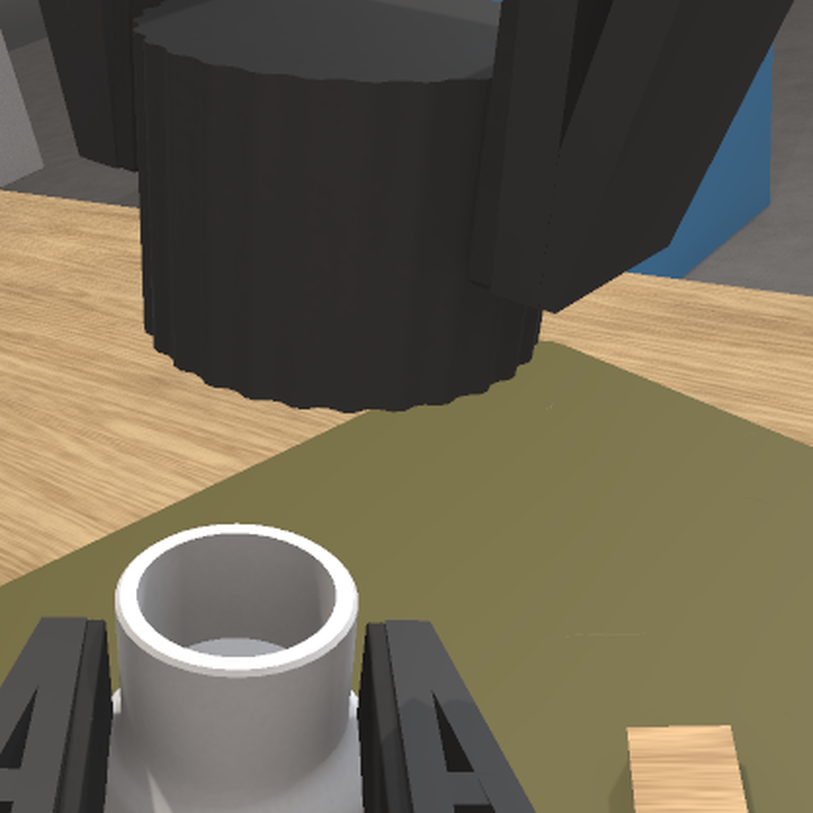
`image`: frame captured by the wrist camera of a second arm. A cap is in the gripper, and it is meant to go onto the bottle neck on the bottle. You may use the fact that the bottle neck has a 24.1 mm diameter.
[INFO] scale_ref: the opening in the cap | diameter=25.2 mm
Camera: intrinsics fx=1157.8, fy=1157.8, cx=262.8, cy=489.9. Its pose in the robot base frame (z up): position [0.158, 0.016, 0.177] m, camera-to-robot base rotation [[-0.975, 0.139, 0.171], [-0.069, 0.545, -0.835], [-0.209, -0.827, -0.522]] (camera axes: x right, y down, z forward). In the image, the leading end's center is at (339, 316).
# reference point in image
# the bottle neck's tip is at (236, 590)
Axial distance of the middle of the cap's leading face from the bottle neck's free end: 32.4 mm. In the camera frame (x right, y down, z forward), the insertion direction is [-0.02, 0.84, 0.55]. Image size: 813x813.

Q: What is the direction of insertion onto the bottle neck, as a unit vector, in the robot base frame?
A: [0.23, 0.00, -0.97]
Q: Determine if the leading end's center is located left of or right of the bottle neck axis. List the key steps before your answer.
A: Leading end at (339, 316), bottle neck at (236, 590)
Gap along the axis ≈ 32.4 mm
Pushed straight on, it lands at (319, 630)
Its miss has a component of 84.3 px right
Scale that way ≈ 10.31 px/mm
Offset = 84.3 / 10.31 = 8.2 mm
=> right
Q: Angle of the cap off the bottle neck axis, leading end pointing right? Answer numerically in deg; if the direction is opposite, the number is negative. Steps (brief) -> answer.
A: Leading end at (339, 316)
20 mm back along its center line: (356, 54)
If it were straight, that would be at (356, 54)
The difference has a component of 0.0 px left
At about 14.28 px/mm, that's 0.0 / 14.28 = 0.0 mm
Its back end leans asin(0.0 / 20) = 0° that way
=> 0
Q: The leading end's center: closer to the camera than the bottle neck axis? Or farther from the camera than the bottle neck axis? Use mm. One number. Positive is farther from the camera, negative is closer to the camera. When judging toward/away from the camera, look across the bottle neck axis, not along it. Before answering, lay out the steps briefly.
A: Leading end at (339, 316), bottle neck at (236, 590)
Gap along the axis ≈ 32.4 mm
Pushed straight on, it lands at (319, 630)
Its miss has a component of 36.7 px closer to the camera
Scale that way ≈ 6.54 px/mm
Offset = 36.7 / 6.54 = 5.6 mm
=> -5.6
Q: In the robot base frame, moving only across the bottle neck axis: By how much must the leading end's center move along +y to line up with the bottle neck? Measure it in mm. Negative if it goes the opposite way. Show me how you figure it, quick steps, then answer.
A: Move right ≈ -8.2 mm, along [-0.97, -0.04, -0.23]
Move farther from the camera ≈ 5.6 mm, along [0.03, -1.00, 0.01]
y: -8.2 × -0.04 + 5.6 × -1.0 = -5.3 mm
=> -5.3
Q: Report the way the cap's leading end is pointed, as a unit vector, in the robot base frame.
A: [0.23, 0.00, -0.97]
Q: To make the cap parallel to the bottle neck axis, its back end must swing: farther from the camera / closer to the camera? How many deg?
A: 0°
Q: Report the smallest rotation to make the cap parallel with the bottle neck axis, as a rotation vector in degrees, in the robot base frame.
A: [0, 0, 0]
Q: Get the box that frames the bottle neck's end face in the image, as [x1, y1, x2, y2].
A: [119, 524, 353, 669]
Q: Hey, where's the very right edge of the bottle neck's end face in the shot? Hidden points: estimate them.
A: (353, 595)
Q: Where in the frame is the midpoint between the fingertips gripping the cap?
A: (350, 197)
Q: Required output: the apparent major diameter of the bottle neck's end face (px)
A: 234 px
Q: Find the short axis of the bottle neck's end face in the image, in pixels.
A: 145 px
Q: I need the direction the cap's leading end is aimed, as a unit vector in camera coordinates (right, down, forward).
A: [-0.02, 0.84, 0.55]
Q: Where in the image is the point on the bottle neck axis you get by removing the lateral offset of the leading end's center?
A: (240, 285)
